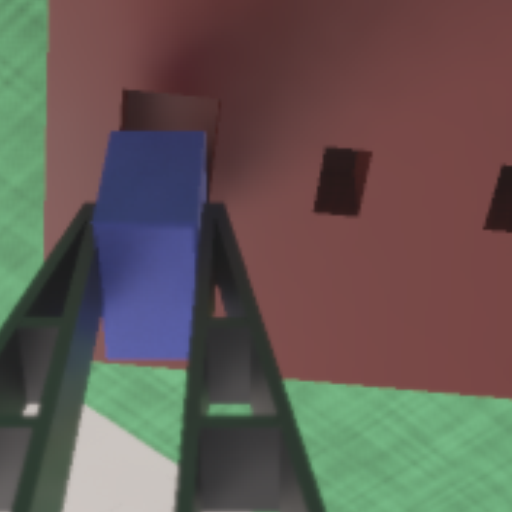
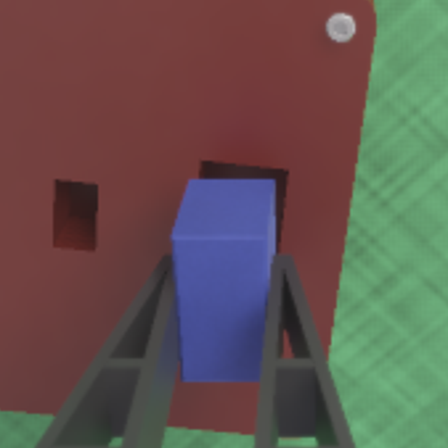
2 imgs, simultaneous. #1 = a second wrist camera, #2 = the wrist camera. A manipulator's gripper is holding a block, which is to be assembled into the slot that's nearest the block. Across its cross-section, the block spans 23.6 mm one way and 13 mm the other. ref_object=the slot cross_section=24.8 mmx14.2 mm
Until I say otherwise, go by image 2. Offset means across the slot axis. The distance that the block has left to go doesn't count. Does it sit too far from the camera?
No.
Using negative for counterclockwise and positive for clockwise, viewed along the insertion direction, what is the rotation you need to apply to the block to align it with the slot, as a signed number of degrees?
+7°
